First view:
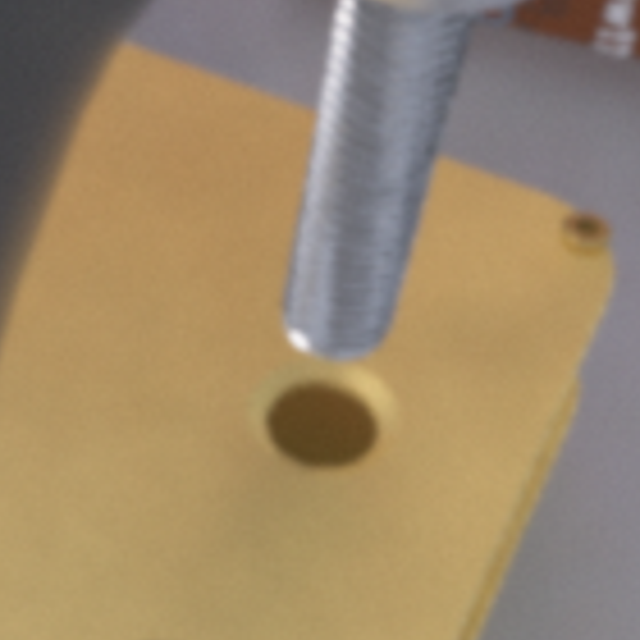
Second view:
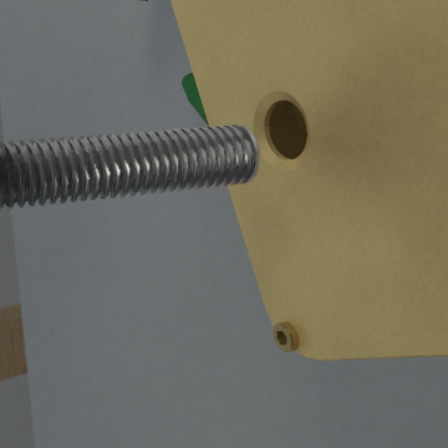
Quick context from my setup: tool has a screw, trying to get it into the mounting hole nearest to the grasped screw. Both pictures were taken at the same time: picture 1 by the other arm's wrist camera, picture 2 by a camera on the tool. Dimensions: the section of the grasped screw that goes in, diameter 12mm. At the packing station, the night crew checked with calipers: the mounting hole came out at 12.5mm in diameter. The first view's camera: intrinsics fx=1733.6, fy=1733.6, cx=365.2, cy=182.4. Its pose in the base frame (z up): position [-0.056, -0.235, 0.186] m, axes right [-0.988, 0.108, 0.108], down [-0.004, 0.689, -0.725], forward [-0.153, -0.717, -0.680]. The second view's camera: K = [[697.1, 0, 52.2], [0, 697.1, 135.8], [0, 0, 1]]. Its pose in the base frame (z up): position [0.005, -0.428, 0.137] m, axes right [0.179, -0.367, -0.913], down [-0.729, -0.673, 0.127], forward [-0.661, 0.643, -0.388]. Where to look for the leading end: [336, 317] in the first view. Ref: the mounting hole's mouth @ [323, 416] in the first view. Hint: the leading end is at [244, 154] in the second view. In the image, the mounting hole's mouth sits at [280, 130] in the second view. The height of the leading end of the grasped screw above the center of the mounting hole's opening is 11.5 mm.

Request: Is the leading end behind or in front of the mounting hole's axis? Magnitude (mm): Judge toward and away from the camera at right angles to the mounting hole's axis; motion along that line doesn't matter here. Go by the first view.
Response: behind, 4.0 mm
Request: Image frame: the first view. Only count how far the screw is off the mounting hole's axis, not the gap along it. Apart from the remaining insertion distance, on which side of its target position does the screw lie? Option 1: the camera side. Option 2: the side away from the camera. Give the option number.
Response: 2
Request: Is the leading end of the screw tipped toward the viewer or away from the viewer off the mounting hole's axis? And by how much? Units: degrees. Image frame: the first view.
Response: away, 6°
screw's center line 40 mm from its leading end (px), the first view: [396, 53]
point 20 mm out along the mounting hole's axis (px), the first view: [342, 289]
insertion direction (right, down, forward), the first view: [-0.11, 0.73, 0.68]
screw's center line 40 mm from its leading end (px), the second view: [48, 171]
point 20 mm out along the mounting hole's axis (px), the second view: [198, 143]
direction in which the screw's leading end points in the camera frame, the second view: [0.95, -0.07, 0.29]
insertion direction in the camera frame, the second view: [0.91, -0.13, 0.39]
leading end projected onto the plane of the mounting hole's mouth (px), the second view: [290, 146]
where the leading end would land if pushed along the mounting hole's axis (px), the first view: [325, 387]
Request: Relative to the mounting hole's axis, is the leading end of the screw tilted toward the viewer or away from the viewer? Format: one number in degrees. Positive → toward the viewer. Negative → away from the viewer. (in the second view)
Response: +5
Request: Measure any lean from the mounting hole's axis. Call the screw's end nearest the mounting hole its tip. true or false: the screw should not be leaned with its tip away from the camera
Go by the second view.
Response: false
